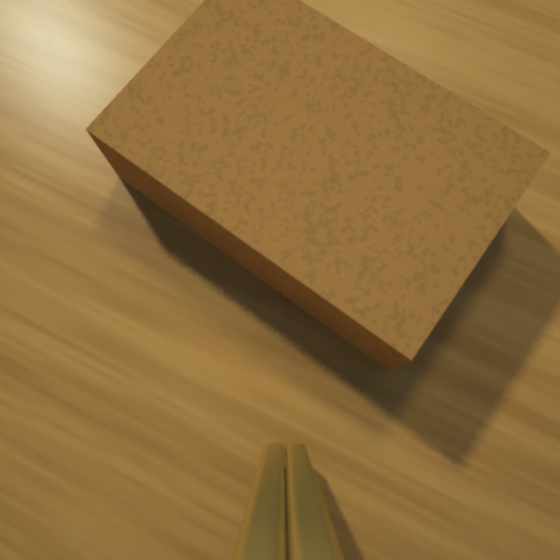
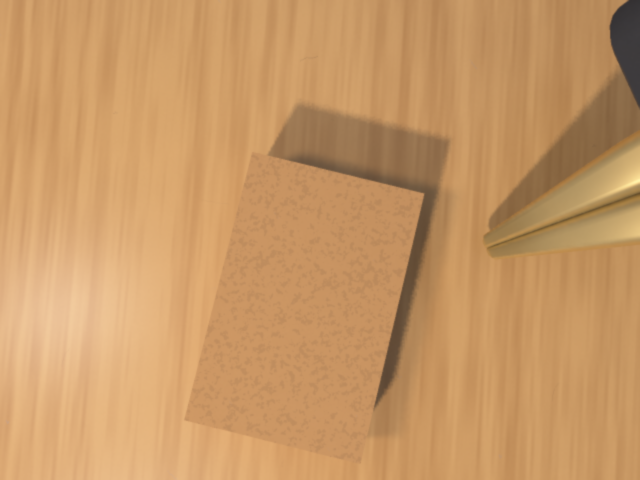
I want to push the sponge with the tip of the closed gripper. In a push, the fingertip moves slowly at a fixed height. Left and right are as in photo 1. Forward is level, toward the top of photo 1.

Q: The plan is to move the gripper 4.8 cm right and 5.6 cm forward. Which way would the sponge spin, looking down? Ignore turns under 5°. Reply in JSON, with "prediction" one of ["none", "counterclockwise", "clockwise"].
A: {"prediction": "counterclockwise"}

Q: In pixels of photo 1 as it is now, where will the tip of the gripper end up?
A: (462, 230)

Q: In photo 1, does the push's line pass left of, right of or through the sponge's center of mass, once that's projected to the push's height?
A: Right of it

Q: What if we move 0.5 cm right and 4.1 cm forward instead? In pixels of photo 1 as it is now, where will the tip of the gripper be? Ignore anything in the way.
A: (304, 286)

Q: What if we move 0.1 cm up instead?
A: (284, 451)
